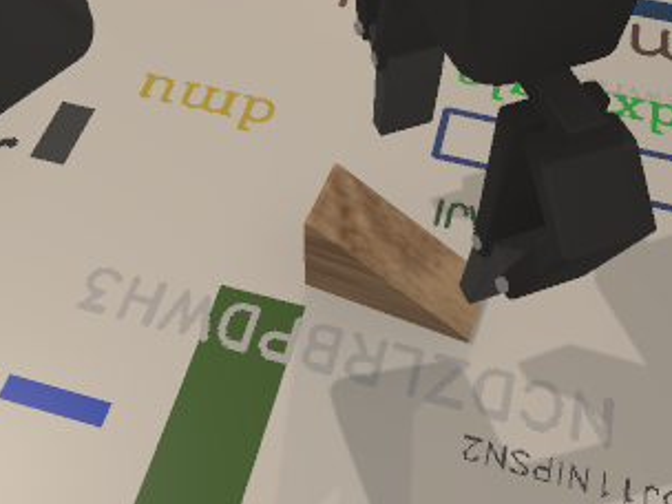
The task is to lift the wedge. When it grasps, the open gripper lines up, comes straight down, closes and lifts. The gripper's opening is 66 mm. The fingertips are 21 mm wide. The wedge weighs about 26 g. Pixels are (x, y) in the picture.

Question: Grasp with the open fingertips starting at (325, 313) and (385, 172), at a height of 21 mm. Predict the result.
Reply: It's held firmly, and lifts cleanly.
